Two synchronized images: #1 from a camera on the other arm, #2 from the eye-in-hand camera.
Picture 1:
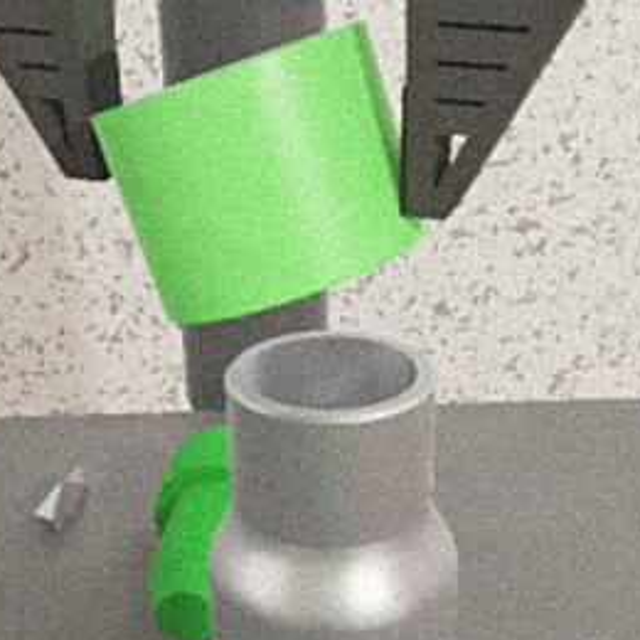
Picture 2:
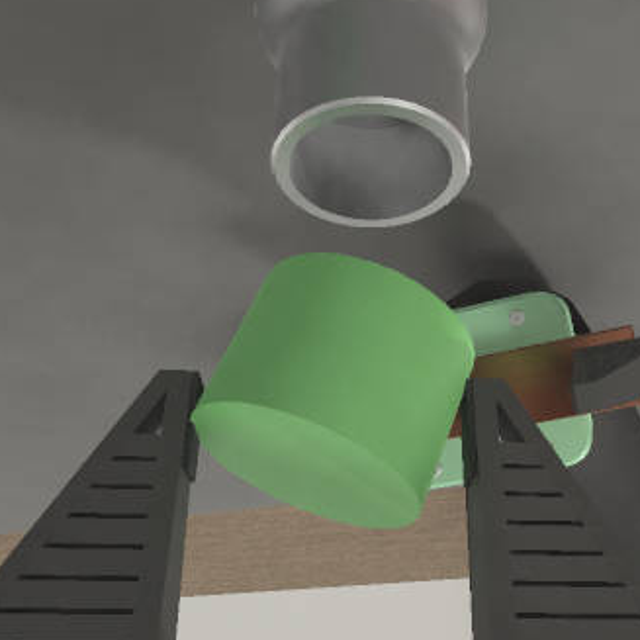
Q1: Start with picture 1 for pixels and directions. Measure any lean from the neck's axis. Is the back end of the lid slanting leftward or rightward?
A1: It slants leftward.
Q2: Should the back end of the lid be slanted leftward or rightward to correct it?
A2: It should be slanted rightward.
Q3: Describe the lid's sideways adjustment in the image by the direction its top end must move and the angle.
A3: Right, 17.7°
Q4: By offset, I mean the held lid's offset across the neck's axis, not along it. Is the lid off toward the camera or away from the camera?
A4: toward the camera
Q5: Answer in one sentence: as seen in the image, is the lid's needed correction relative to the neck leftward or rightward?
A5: Its needed correction is rightward.
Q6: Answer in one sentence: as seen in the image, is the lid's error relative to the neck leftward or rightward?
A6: Its error is leftward.
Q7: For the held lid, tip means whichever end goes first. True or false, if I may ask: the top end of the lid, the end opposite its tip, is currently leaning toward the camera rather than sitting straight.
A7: False
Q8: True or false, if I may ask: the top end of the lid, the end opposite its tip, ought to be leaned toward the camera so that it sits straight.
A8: True
